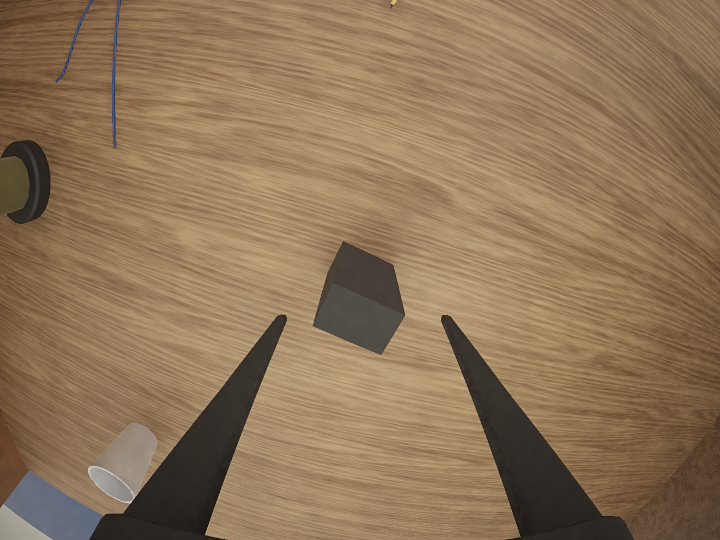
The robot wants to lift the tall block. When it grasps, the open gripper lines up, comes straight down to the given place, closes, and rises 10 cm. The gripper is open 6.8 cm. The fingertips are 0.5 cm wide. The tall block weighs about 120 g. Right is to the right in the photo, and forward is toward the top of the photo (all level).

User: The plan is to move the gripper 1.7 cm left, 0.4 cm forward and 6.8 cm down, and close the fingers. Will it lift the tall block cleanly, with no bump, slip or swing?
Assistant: No.
